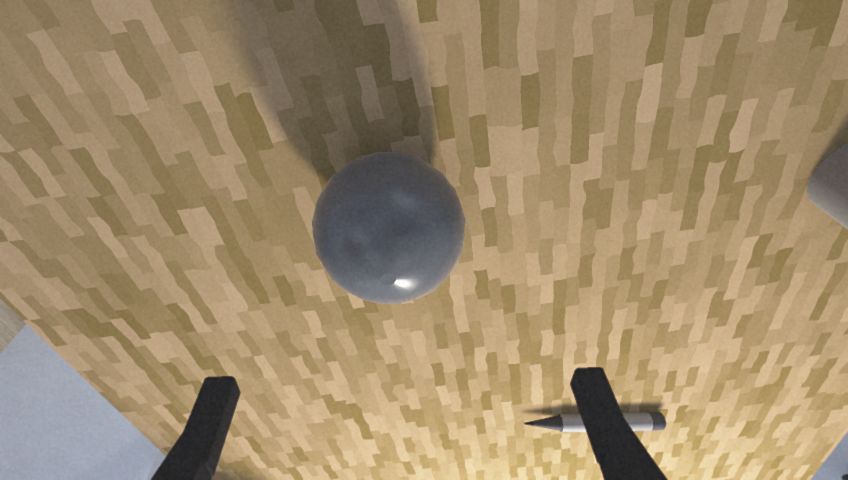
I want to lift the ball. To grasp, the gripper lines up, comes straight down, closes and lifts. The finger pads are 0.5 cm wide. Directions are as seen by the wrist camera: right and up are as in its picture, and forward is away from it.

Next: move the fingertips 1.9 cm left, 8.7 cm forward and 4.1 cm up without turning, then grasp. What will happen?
It's held firmly, and lifts cleanly.
